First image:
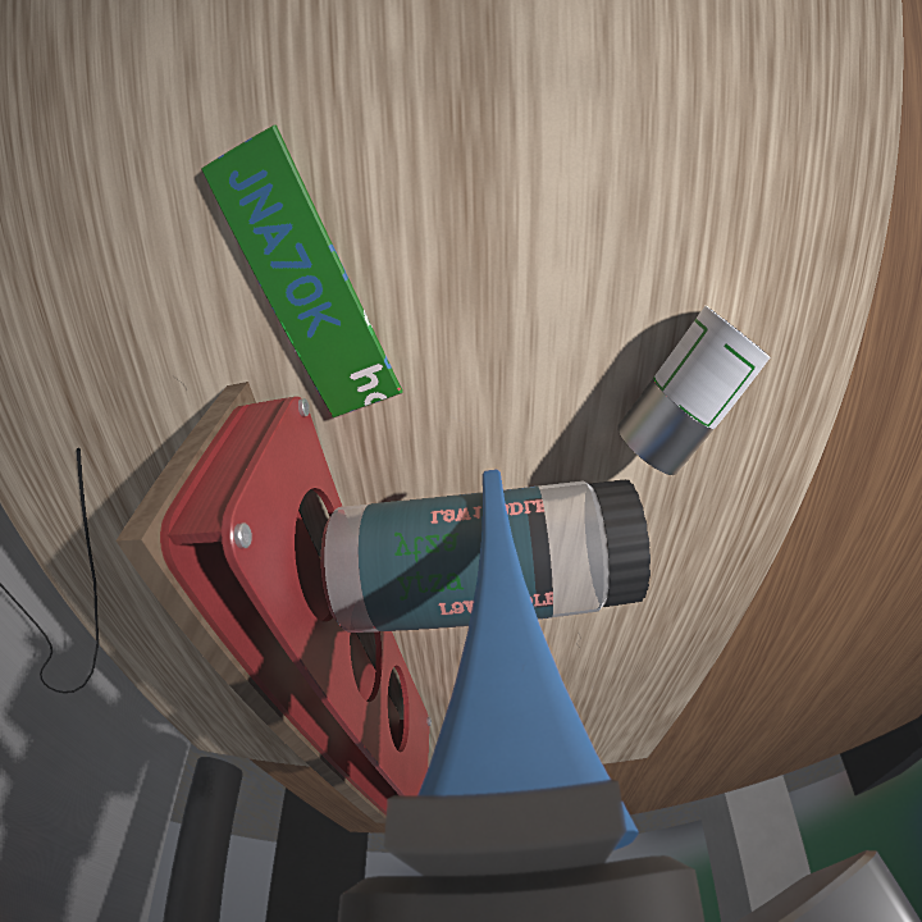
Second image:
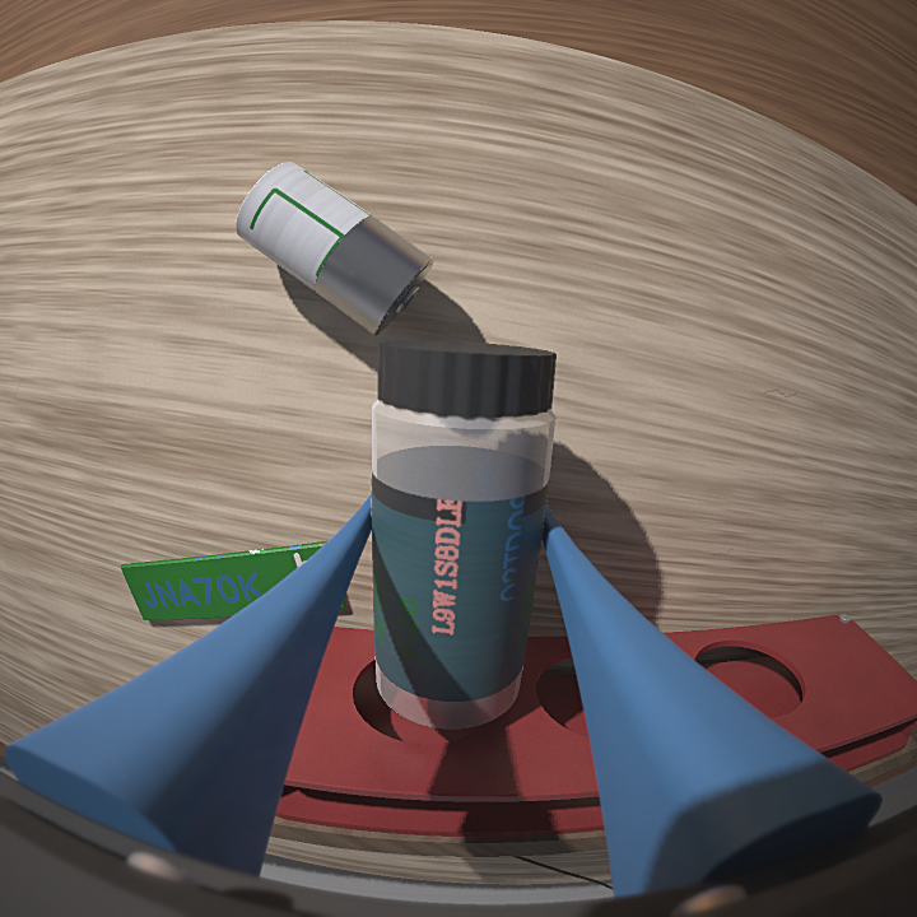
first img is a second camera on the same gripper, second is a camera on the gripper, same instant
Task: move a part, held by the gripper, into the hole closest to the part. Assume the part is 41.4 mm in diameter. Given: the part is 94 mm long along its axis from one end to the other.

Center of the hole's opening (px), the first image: [322, 554]
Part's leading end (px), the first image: [341, 569]
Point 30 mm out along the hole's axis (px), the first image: [412, 547]
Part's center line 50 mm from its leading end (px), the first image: [495, 557]
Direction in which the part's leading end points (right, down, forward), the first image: [-0.99, 0.11, 0.08]
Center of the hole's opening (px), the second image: [425, 690]
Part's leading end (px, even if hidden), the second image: [447, 682]
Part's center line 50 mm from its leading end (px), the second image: [457, 529]
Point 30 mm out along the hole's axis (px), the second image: [427, 610]
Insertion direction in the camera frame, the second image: [-0.05, 0.96, 0.28]
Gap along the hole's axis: 4.9 mm
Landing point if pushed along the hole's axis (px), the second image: [447, 694]
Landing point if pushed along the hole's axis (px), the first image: [327, 570]
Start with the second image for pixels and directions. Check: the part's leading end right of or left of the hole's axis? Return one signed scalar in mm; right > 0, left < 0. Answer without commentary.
6.5
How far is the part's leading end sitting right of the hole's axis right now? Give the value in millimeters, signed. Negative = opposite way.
6.5
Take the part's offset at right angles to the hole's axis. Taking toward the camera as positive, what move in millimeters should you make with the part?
-1.2 mm
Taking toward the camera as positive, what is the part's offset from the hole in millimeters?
1.2 mm
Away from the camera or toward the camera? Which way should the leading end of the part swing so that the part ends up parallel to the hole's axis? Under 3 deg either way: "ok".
ok
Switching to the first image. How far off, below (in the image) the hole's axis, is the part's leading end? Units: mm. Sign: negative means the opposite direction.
5.4
